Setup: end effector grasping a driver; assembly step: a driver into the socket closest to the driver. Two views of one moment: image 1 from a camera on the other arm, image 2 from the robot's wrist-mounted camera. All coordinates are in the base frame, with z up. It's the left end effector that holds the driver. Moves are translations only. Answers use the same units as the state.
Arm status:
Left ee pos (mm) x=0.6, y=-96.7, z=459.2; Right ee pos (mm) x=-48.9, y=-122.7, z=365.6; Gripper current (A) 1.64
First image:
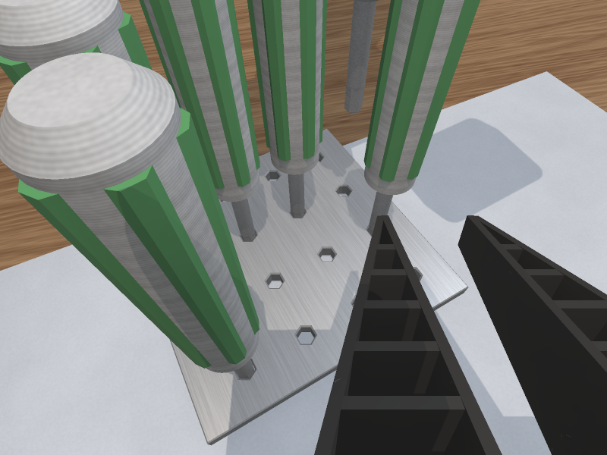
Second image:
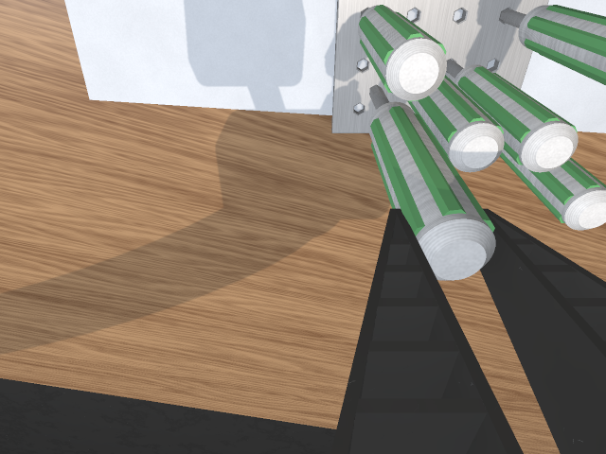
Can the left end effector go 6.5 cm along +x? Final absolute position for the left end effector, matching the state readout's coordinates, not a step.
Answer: x=65.6, y=-96.7, z=459.2
